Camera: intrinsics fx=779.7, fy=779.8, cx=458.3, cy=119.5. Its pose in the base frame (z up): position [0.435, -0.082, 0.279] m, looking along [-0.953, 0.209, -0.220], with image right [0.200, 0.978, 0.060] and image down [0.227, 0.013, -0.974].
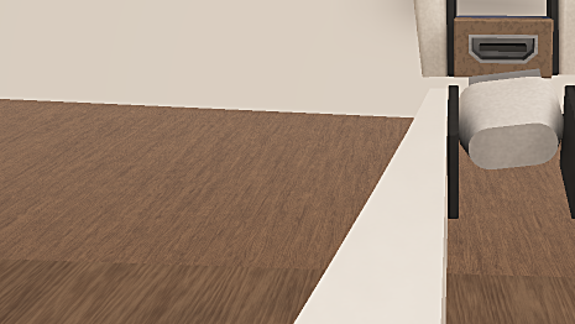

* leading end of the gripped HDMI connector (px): (504, 82)
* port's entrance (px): (503, 49)
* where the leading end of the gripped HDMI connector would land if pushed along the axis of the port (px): (503, 67)

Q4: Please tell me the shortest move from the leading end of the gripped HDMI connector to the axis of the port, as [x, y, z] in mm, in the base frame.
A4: [-0.3, -0.3, 4.3]

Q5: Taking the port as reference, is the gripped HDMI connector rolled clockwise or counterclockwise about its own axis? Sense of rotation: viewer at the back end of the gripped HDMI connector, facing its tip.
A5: counterclockwise

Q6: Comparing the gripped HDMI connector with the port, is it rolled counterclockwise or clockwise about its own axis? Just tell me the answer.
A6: counterclockwise

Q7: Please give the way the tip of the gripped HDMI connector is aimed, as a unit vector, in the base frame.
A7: [-0.95, 0.18, 0.25]

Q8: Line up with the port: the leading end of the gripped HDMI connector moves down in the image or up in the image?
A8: up

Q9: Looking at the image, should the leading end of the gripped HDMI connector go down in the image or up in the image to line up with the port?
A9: up

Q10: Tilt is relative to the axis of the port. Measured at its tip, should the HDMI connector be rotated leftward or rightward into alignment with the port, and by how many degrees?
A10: Rightward, 2°

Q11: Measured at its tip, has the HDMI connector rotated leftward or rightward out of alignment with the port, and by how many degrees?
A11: Leftward, 2°

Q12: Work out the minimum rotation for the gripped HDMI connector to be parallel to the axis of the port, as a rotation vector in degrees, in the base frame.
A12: [-4, -16, -4]

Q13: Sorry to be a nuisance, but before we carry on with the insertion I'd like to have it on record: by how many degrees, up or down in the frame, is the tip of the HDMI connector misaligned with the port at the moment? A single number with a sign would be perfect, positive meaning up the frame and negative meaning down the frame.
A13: +17°

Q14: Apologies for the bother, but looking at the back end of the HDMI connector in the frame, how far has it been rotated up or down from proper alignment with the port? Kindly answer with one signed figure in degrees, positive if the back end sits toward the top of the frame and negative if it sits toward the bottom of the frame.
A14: -17°

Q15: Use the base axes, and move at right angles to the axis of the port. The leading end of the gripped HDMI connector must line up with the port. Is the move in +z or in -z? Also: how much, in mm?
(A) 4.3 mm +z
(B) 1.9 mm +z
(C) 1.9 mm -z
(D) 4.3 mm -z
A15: A
